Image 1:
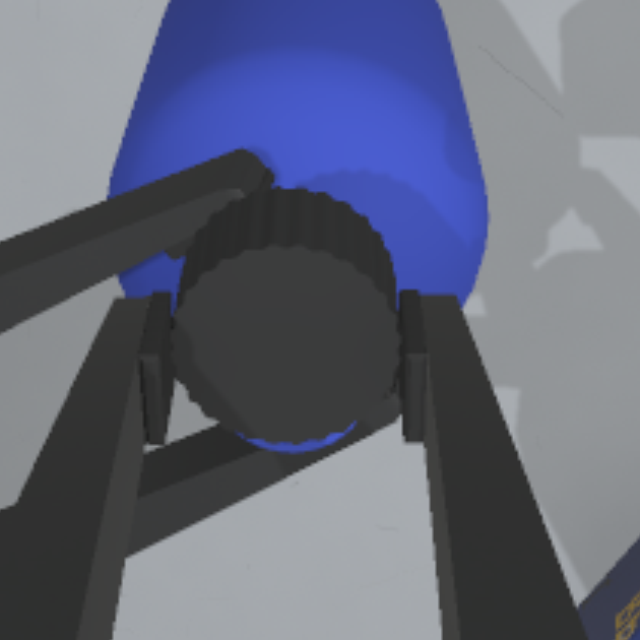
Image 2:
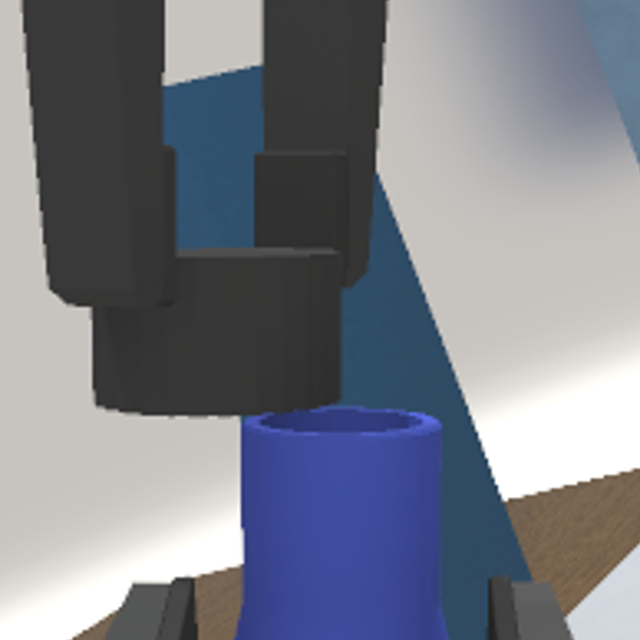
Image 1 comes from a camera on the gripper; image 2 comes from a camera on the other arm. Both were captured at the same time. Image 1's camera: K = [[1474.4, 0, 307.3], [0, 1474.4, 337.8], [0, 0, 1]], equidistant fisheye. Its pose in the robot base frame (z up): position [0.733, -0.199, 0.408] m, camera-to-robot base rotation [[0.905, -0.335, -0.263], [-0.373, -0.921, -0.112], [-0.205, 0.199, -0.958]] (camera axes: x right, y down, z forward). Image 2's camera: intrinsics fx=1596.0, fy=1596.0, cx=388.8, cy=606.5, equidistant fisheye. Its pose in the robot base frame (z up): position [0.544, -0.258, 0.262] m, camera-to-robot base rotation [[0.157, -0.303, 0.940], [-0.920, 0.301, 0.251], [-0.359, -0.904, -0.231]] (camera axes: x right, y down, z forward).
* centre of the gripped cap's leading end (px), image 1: [288, 284]
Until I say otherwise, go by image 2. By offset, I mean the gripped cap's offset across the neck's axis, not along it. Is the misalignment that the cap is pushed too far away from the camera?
Yes
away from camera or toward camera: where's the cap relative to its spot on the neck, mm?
away from camera, 9 mm
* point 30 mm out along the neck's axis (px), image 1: [284, 549]
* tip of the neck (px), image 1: [290, 389]
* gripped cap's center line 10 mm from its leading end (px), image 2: [216, 295]
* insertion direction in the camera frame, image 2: [-0.01, 0.97, 0.26]
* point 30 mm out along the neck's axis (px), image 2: [341, 88]
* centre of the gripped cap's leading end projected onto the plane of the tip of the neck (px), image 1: [288, 280]
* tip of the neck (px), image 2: [340, 420]
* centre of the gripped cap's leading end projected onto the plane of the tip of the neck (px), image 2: [217, 409]
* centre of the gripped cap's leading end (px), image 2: [217, 399]
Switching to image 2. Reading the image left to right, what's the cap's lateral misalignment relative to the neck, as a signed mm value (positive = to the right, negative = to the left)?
-11 mm
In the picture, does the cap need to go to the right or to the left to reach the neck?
It needs to go to the right.
